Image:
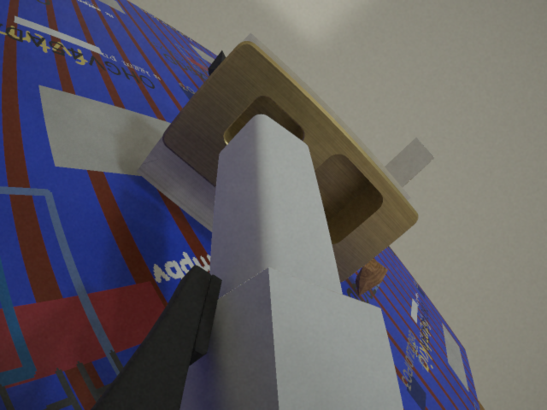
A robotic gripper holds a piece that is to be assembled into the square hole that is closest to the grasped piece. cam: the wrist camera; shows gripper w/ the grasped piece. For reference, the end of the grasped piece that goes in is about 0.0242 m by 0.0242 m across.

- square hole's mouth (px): (263, 135)
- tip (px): (263, 153)
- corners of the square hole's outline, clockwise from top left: (262, 92), (307, 134), (265, 176), (220, 137)
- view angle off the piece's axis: 38°
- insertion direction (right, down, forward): [0.01, -0.45, 0.90]
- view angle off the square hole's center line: 14°
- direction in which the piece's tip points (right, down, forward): [-0.07, -0.73, 0.68]

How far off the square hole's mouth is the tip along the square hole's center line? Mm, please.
Can't tell exactly from nearly end-on: roughly 18 to 32 mm. A look from the side would settle it.
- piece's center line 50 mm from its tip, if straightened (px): (255, 226)
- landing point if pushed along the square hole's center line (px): (265, 136)

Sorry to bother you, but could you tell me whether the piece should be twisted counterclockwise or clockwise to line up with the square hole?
Clockwise

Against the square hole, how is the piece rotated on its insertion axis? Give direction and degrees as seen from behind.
Anticlockwise 3°

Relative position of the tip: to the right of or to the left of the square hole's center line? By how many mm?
right, 0.7 mm

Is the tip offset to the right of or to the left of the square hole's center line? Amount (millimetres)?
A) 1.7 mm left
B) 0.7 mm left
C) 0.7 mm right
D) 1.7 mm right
C

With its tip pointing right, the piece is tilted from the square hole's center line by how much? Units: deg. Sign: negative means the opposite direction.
-4

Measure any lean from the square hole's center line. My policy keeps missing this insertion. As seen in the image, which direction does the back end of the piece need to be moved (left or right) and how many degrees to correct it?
Left, 4 degrees

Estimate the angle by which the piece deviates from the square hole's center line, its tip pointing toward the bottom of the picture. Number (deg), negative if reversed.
-21

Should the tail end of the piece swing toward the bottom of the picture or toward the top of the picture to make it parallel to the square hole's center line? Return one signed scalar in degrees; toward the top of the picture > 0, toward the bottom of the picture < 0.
21
